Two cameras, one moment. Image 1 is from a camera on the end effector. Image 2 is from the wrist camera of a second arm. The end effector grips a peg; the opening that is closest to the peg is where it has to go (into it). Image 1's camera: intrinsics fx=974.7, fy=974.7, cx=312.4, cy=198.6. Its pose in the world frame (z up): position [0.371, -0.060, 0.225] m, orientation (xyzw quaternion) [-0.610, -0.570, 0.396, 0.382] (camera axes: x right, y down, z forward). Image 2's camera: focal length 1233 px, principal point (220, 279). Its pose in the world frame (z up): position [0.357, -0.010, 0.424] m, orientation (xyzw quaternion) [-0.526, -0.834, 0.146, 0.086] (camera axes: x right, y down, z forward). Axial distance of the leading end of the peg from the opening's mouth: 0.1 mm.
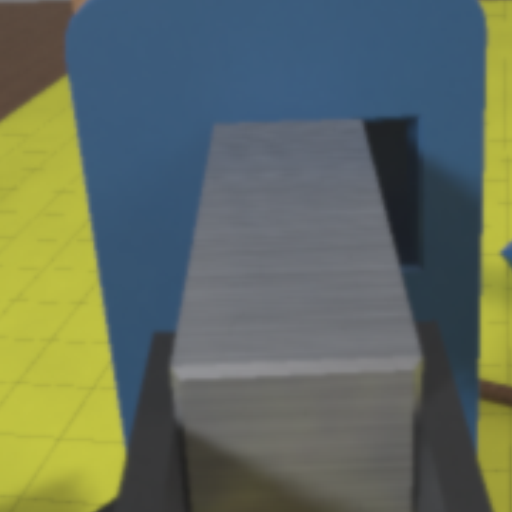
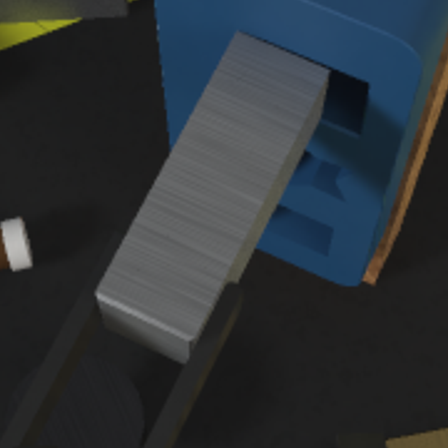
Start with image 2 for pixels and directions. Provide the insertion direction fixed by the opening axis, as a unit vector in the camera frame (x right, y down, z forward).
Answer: [0.43, -0.85, 0.30]
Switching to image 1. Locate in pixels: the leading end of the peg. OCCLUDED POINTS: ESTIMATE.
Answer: (290, 187)
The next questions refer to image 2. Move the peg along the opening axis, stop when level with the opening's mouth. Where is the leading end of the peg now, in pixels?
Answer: (281, 71)
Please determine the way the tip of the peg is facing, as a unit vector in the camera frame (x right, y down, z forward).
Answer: [0.43, -0.85, 0.30]
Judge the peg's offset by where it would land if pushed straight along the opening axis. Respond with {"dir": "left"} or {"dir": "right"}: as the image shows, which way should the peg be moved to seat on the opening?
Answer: {"dir": "right"}
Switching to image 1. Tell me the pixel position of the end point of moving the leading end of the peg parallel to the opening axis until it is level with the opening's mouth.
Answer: (290, 186)
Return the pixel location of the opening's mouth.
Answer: (338, 200)
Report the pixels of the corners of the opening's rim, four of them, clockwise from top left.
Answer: (252, 129), (418, 119), (419, 267), (264, 276)
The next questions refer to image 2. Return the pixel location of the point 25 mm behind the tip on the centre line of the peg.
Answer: (236, 158)
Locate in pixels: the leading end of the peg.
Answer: (281, 72)
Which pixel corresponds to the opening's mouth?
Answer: (311, 90)
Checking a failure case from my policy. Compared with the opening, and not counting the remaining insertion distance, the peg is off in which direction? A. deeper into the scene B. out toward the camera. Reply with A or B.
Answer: B
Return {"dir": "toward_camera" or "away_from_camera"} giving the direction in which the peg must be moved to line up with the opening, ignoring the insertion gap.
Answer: {"dir": "away_from_camera"}
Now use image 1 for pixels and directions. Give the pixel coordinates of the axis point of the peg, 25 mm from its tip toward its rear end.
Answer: (292, 254)
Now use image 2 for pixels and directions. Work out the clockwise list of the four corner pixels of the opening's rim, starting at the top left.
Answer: (262, 40), (369, 84), (357, 137), (259, 95)
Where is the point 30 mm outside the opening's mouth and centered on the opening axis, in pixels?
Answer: (258, 194)
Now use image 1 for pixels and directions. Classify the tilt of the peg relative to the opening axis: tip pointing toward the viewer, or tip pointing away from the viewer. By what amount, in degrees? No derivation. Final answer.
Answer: 0°
